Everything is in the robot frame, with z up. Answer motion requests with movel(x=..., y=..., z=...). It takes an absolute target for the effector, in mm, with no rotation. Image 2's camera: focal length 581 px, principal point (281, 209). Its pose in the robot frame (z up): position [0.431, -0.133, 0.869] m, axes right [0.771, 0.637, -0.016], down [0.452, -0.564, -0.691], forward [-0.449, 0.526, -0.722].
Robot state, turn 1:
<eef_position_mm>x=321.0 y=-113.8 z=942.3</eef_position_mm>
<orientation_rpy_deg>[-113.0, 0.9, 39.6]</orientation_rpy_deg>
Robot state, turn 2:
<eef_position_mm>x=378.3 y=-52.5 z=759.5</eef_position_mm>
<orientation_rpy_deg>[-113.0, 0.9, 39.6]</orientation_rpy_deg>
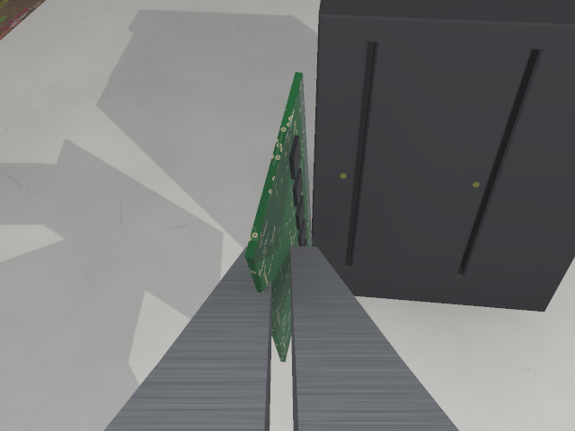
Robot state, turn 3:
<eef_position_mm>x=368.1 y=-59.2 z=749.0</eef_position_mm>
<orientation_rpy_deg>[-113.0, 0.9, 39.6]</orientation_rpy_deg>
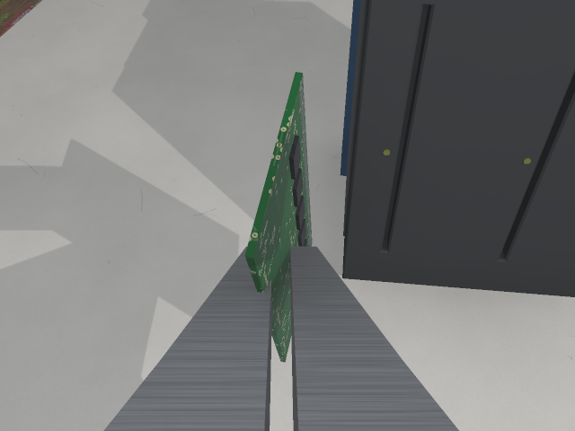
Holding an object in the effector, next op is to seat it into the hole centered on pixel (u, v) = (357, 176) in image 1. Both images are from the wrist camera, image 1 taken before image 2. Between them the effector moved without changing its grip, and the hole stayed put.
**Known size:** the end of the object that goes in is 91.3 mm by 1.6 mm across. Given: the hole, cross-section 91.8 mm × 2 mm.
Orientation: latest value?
[-113.0, 0.9, 39.6]
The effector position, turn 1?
x=321.0 y=-113.8 z=942.3
